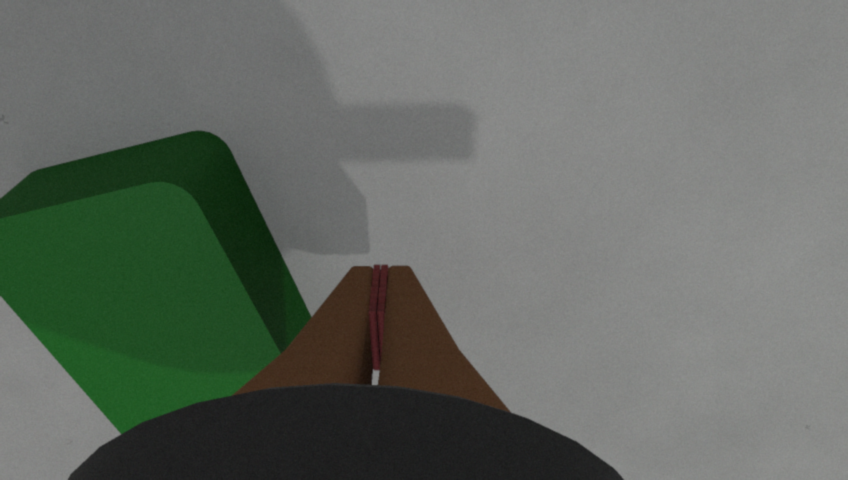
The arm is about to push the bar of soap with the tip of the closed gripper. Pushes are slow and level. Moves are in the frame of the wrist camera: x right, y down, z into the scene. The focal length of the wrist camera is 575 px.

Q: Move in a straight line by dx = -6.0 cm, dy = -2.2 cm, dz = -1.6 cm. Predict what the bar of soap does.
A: It slides, and turns counterclockwise by about 35° (seen from above).
